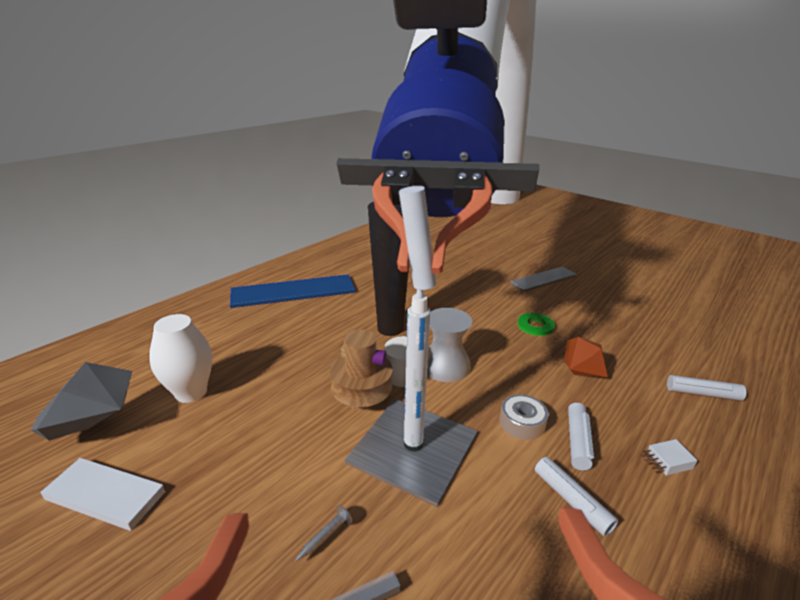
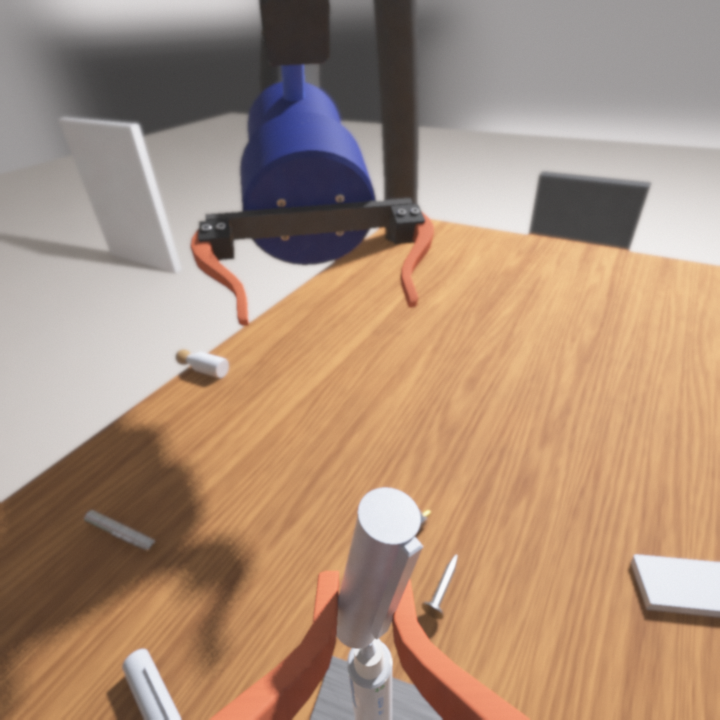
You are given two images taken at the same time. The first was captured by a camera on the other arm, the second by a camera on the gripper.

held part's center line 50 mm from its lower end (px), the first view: [412, 193]
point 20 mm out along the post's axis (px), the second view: [365, 605]
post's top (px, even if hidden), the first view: [420, 288]
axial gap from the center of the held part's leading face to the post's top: 4.0 mm
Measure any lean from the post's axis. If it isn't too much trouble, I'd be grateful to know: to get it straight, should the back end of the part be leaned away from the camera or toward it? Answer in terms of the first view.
Toward
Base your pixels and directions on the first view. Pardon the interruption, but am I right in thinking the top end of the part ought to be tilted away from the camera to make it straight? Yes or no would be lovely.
No
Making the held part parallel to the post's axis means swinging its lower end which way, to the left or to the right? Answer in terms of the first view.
left
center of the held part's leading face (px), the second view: [355, 623]
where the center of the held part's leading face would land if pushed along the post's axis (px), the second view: [356, 630]
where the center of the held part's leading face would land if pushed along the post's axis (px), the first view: [424, 291]
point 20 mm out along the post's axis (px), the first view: [421, 255]
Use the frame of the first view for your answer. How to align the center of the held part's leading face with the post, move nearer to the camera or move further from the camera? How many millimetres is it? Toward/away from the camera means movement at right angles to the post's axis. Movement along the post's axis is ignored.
further, 3.0 mm
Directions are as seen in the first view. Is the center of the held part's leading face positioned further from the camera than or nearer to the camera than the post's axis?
nearer
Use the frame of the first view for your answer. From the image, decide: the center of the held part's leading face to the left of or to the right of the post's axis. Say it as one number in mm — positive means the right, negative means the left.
2.7
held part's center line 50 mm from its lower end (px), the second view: [387, 520]
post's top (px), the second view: [367, 641]
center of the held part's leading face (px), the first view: [425, 285]
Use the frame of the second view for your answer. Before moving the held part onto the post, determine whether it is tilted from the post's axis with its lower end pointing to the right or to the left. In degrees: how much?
left, 9.9°
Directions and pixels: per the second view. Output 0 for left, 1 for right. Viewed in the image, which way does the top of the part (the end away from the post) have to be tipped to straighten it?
0
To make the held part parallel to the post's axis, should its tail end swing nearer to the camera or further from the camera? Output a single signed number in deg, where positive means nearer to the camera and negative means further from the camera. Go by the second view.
-2.9
